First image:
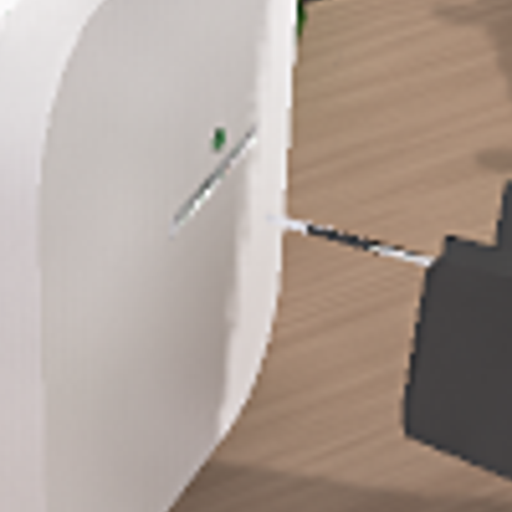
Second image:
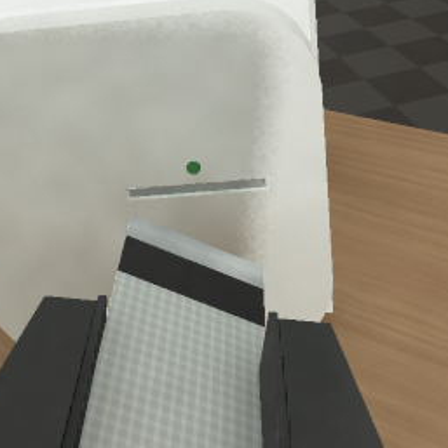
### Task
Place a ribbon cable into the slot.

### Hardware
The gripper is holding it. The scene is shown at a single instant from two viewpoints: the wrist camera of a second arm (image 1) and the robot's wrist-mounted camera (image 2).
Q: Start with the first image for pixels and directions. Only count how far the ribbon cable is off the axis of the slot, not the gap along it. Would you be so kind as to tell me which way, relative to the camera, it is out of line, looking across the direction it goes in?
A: Away from the camera

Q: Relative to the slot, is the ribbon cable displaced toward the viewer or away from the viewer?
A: Away from the viewer

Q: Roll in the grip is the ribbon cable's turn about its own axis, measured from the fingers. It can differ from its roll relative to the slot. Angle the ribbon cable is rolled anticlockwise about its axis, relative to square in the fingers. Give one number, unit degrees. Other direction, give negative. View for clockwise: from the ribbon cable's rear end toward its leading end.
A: -19

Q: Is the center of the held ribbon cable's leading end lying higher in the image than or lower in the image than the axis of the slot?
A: lower

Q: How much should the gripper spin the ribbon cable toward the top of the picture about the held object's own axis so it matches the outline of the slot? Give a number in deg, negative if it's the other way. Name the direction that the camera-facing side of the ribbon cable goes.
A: -31

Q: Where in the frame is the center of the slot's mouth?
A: (215, 178)

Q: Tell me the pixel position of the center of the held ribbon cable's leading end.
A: (298, 224)

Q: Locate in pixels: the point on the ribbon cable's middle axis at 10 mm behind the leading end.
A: (400, 253)

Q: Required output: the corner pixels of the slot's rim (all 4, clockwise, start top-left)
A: (257, 123), (257, 137), (171, 236), (171, 221)

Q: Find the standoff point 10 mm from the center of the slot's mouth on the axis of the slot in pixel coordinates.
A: (318, 203)

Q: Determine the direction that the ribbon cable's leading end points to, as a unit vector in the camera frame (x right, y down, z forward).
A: [-0.90, -0.33, 0.27]

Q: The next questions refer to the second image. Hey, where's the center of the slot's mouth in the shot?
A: (196, 189)

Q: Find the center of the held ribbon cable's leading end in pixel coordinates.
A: (197, 242)

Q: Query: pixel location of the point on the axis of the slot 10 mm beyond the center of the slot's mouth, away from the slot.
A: (193, 235)

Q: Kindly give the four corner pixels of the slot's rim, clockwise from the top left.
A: (127, 190), (265, 179), (266, 188), (129, 198)

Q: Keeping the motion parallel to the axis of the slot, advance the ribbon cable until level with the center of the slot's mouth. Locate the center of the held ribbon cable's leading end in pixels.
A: (199, 204)

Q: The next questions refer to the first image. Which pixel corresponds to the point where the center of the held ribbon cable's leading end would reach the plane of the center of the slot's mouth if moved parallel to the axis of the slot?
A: (214, 203)

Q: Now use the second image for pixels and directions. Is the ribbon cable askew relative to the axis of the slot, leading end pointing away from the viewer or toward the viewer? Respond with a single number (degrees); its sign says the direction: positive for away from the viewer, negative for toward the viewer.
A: -1
